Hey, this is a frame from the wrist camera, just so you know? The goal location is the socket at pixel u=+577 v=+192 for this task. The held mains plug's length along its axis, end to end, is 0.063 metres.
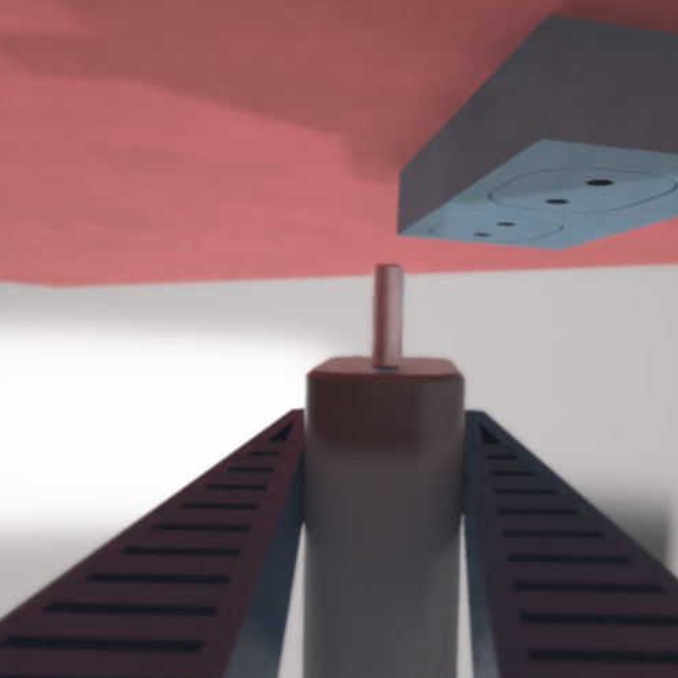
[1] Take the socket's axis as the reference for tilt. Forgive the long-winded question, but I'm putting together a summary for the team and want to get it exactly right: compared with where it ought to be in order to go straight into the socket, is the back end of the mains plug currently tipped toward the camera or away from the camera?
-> Away
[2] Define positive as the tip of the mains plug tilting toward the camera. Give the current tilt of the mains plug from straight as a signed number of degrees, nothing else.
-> 3.3
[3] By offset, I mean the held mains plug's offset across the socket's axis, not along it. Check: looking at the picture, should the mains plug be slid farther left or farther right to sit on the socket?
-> Farther right
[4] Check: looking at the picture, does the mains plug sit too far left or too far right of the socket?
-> Too far left
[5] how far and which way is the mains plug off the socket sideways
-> 32.1 mm left
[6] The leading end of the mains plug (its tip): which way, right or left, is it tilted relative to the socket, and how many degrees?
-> Left, 1.7°
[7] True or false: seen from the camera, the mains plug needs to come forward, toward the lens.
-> False
